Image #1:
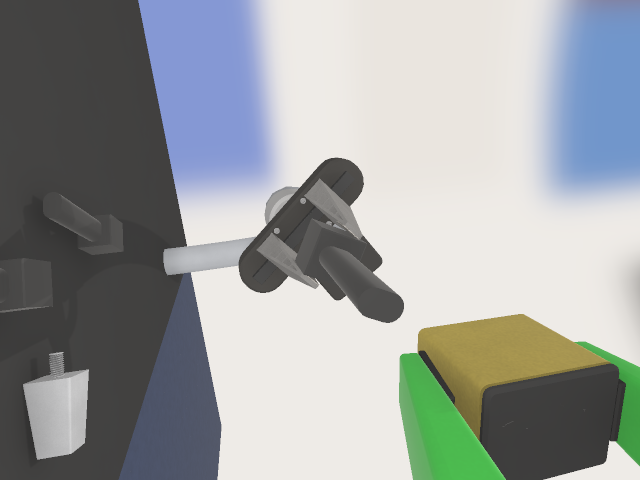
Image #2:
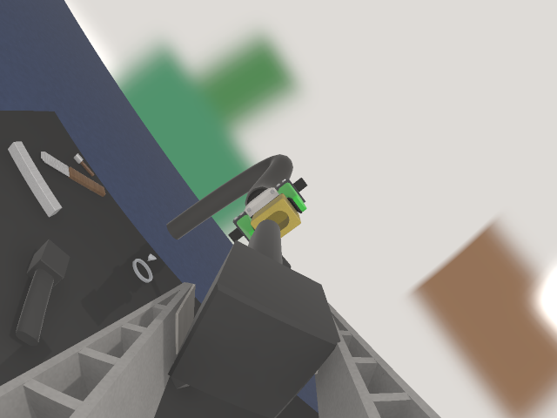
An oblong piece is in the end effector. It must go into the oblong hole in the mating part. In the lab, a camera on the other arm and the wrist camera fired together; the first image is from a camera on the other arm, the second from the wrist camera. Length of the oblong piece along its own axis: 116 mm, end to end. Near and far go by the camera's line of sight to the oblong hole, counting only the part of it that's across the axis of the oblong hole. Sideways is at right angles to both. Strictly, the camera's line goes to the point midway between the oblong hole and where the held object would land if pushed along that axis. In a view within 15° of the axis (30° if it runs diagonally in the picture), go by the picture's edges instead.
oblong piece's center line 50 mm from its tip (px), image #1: (349, 273)
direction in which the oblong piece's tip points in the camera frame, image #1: [0.23, 0.21, -0.95]
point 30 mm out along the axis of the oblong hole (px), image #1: (422, 320)
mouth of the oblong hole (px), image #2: (275, 222)
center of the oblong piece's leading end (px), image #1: (381, 305)
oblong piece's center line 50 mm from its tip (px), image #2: (260, 268)

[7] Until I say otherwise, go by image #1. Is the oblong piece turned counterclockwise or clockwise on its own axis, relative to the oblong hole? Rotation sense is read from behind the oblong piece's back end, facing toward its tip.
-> counterclockwise

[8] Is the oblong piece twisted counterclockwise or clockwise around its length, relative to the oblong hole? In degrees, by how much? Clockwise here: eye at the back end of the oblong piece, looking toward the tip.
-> counterclockwise, 24°

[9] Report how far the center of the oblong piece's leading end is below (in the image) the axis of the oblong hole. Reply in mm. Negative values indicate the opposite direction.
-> 6.6
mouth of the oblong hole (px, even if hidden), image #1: (471, 362)

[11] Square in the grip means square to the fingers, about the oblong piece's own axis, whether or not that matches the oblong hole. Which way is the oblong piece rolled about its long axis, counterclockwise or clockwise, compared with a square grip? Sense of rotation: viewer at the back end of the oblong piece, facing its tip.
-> clockwise

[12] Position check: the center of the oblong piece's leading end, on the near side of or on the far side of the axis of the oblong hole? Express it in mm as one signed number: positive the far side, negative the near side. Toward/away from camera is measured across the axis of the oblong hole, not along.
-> 7.9
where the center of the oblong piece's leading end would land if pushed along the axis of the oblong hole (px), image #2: (268, 212)
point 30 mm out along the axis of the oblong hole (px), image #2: (275, 233)

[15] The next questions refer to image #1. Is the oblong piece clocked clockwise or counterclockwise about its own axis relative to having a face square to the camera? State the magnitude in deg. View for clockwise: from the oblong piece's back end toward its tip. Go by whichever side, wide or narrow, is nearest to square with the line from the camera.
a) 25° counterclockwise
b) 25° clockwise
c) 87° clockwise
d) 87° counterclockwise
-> b
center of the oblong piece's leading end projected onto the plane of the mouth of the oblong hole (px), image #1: (471, 393)
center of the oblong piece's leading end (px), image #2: (264, 237)
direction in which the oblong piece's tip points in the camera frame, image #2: [0.01, -0.18, 0.98]

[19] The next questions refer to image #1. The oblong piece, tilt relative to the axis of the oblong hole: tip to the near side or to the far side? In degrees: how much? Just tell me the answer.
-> near side, 1°

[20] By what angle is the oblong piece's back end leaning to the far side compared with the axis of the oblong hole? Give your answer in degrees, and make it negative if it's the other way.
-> 1
